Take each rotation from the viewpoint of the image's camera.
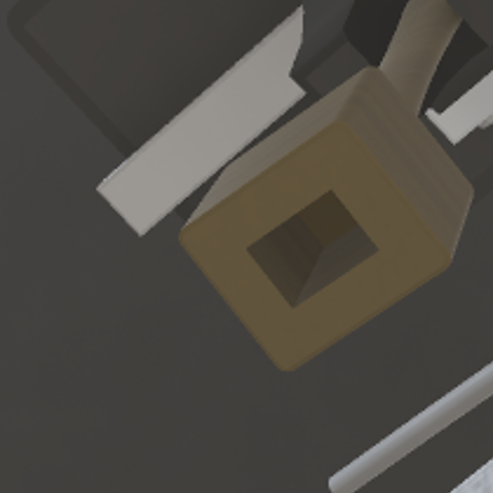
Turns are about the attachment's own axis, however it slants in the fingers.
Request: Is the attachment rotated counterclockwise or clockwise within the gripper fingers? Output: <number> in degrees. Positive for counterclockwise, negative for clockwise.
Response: -5.1
